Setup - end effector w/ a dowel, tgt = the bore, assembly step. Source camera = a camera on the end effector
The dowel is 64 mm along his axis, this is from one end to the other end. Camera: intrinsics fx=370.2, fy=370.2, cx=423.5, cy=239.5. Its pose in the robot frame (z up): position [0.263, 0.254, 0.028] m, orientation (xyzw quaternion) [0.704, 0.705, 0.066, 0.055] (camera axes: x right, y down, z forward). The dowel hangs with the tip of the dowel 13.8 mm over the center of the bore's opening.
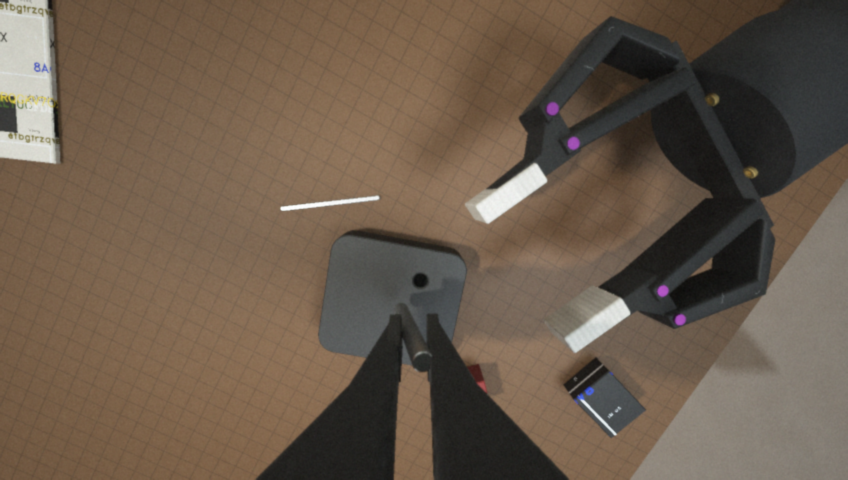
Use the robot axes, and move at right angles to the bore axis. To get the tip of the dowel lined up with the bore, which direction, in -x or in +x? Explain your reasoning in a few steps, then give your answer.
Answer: Move right ≈ 9.8 mm, along [0.06, 1.00, 0.00]
Move away from the camera ≈ -12.6 mm, along [1.00, -0.06, 0.00]
x: 9.8 × 0.06 + -12.6 × 1.0 = -12.0 mm
Answer: -x
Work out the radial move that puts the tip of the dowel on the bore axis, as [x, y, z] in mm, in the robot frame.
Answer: [-12.0, 10.6, 0.0]
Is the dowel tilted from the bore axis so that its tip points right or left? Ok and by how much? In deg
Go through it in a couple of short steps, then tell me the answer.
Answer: Tip at (400, 310)
50 mm back along its center line: (416, 347)
If it were straight, that would be at (395, 354)
The difference has a component of 21.2 px right
At about 2.51 px/mm, that's 21.2 / 2.51 = 8.4 mm
Its rear end leans asin(8.4 / 50) = 10° that way, so its tip points left
Answer: left, 10°
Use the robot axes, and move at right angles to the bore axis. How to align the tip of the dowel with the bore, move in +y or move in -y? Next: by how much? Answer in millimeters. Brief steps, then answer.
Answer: Move right ≈ 9.8 mm, along [0.06, 1.00, 0.00]
Move away from the camera ≈ -12.6 mm, along [1.00, -0.06, 0.00]
y: 9.8 × 1.0 + -12.6 × -0.06 = 10.6 mm
Answer: +y, 10.6 mm
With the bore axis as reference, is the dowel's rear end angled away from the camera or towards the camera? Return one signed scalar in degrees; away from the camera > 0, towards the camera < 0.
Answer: -4
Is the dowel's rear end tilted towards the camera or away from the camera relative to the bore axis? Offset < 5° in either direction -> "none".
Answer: none
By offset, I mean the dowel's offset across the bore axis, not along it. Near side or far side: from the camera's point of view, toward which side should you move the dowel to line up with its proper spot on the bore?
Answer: Near side
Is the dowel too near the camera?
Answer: No
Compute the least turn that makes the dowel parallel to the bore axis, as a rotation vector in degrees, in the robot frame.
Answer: [10, 3, 0]
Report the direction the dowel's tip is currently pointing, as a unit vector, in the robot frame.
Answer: [0.06, -0.17, -0.98]
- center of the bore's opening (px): (420, 280)
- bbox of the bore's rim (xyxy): [413, 273, 428, 288]
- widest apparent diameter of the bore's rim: 15 px
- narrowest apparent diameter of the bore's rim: 14 px
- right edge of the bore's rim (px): (428, 281)
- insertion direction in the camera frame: [-0.02, -0.17, 0.99]
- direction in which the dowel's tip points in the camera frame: [-0.19, -0.11, 0.98]
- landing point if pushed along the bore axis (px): (402, 301)
